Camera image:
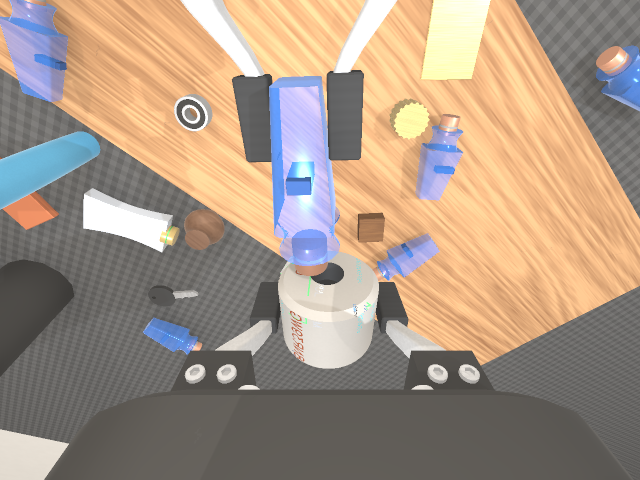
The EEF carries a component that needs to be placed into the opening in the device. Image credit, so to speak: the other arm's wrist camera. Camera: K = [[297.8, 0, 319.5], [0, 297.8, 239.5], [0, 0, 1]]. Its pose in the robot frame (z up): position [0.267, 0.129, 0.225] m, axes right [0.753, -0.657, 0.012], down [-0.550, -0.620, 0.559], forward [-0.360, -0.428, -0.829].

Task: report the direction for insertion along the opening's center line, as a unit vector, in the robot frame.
[-0.65, -0.76, -0.02]
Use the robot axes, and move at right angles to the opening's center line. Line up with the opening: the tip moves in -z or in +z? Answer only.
+z
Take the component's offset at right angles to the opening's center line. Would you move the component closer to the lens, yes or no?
Yes
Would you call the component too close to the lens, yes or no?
No
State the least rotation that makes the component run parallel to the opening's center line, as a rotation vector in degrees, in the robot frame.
[-1, 1, -2]
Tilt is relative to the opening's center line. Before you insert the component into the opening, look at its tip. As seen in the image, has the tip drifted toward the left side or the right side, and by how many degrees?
The right side, 2 degrees
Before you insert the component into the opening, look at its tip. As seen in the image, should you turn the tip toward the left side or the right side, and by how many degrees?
The left side, 2 degrees
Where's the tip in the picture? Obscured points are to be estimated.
(311, 265)
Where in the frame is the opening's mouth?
(327, 273)
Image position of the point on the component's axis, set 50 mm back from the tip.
(300, 125)
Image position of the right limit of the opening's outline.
(344, 272)
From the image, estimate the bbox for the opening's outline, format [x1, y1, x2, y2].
[309, 262, 344, 284]
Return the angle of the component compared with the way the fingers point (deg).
3°
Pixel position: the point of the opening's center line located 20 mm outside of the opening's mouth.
(327, 226)
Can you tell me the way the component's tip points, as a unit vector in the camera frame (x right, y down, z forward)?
[0.04, 0.81, 0.59]
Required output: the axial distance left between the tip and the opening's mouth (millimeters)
1.7 mm
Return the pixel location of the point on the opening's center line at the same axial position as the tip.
(327, 269)
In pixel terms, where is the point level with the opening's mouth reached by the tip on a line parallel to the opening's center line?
(311, 268)
